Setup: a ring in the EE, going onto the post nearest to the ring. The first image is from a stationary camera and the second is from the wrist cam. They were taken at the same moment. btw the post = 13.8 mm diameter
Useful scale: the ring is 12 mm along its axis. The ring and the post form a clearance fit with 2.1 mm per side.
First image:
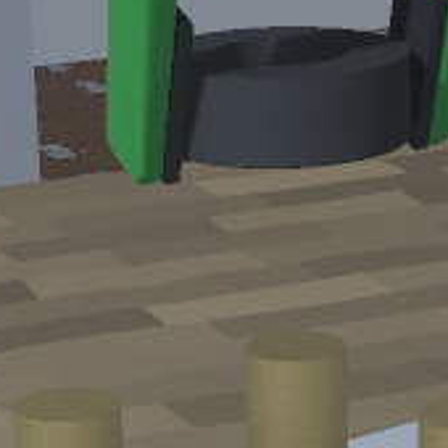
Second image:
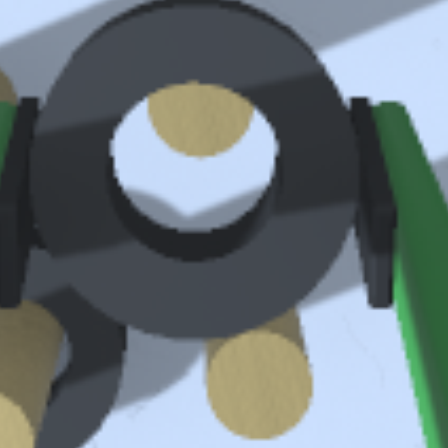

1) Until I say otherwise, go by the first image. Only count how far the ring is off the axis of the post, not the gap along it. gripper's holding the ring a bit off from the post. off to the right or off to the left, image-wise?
to the left
